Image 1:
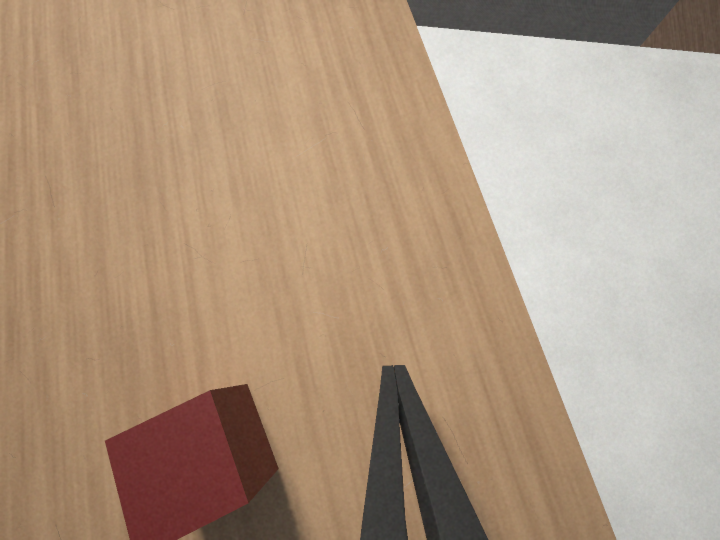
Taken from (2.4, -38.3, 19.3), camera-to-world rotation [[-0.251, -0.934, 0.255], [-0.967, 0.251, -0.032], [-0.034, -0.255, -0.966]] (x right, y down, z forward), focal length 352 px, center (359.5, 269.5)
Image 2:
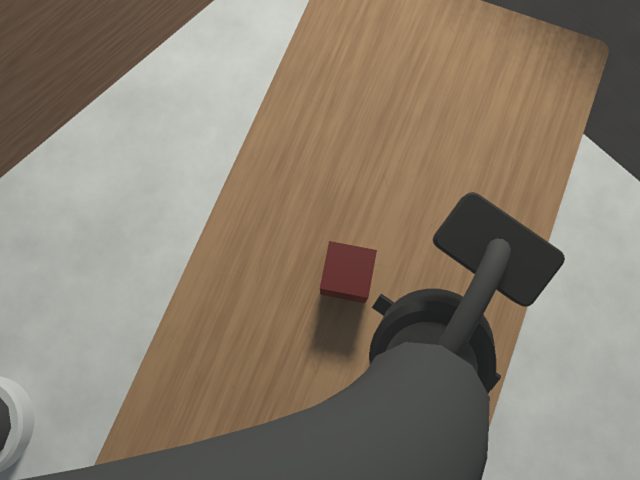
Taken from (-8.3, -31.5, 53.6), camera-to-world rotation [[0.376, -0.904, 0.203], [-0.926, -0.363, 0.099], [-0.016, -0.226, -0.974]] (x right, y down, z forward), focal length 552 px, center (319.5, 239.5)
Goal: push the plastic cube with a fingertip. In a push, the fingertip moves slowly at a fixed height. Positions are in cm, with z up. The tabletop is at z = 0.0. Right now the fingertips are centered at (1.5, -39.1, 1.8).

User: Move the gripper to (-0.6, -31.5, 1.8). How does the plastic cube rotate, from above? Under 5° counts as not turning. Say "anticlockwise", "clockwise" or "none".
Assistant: clockwise

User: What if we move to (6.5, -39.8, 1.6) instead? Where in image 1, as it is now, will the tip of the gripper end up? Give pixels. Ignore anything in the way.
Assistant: (380, 277)
